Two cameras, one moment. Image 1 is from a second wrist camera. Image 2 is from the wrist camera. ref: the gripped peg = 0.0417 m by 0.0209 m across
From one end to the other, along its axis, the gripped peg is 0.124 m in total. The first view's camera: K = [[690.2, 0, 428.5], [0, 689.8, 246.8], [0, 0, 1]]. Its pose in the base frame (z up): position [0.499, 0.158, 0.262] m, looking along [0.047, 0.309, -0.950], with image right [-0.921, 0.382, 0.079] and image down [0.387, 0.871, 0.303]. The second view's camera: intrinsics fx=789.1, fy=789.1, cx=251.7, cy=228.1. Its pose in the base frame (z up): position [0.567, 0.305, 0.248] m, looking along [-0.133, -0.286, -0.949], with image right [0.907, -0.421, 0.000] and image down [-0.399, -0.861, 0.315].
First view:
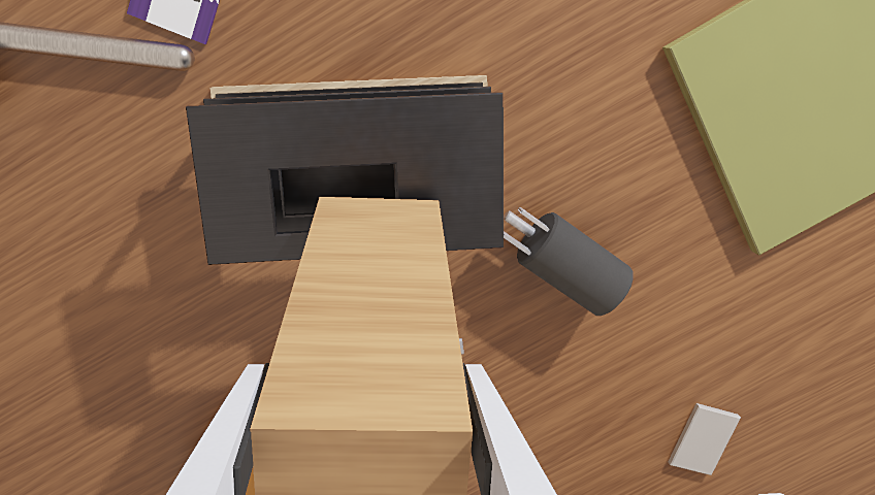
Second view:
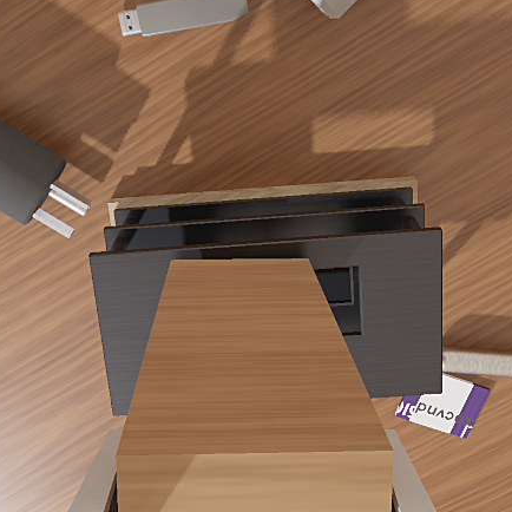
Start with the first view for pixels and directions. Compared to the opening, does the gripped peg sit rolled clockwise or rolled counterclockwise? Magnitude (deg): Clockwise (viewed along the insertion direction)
clockwise, 4°

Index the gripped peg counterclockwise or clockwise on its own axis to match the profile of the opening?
counterclockwise

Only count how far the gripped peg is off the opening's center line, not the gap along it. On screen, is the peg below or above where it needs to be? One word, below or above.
below

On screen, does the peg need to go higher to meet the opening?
Yes

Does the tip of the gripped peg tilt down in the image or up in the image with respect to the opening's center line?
up

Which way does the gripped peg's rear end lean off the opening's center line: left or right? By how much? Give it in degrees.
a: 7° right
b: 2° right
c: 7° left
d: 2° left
d

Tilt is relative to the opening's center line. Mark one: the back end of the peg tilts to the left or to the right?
left
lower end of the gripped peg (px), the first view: (378, 225)
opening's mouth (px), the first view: (335, 199)
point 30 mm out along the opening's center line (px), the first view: (330, 222)
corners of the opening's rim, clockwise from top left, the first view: (269, 170), (395, 164), (398, 227), (276, 234)
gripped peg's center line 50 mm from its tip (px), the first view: (374, 292)
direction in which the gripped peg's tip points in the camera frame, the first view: [-0.04, -0.42, 0.91]
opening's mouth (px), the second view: (290, 306)
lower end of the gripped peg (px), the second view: (240, 292)
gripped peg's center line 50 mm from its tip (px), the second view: (243, 348)
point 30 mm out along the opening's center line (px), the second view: (295, 350)
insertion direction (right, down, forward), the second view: [0.00, -0.32, 0.95]
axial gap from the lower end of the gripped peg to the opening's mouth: 6 mm
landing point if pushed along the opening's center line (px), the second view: (240, 284)
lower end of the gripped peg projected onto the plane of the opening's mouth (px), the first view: (378, 221)

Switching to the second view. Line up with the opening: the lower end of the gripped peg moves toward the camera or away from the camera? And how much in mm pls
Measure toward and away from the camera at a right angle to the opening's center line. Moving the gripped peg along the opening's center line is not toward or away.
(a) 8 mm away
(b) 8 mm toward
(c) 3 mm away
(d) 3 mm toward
a

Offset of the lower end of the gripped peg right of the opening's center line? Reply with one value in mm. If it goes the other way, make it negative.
-15

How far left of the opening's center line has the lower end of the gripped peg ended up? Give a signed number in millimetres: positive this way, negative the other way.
15

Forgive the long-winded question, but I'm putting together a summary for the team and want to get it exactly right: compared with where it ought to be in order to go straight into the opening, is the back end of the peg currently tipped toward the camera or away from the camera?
Toward

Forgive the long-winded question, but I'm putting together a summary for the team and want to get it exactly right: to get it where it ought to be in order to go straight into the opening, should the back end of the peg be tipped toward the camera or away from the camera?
Away
